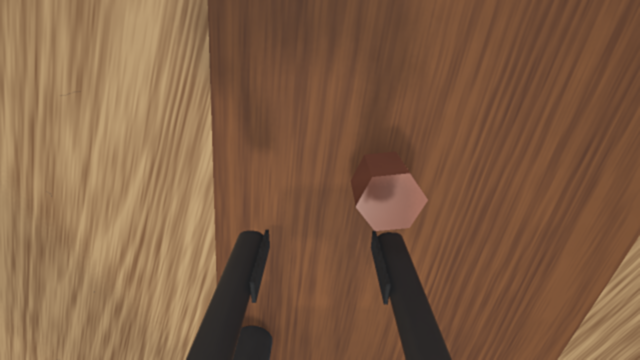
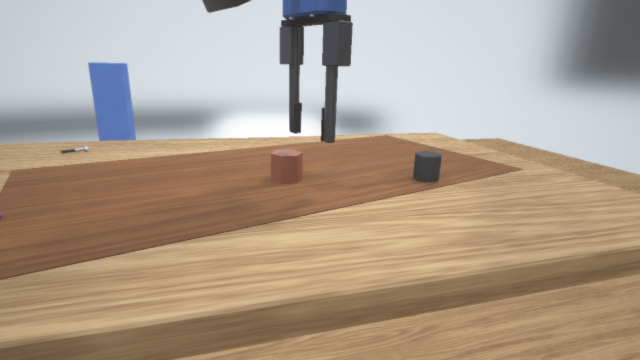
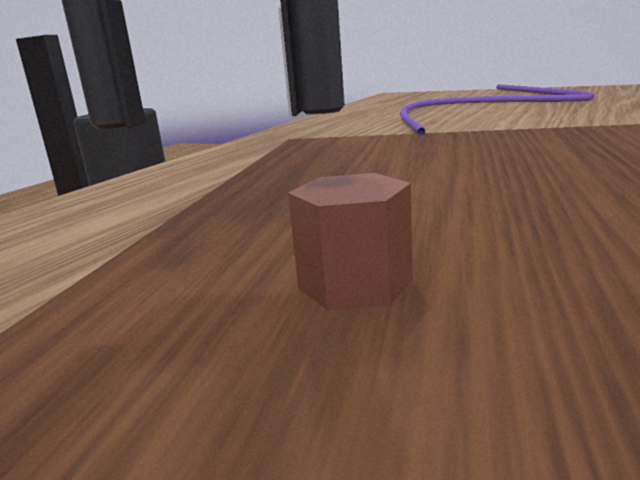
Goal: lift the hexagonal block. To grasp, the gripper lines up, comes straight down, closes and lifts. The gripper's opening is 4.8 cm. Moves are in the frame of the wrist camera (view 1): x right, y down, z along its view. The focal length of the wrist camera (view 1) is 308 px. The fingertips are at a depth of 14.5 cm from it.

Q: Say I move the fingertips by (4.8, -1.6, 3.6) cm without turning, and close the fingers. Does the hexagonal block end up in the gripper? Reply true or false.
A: false

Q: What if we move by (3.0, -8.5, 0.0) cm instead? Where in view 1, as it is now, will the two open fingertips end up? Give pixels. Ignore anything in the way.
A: (334, 58) and (435, 59)

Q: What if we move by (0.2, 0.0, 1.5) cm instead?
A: (277, 232) and (369, 233)
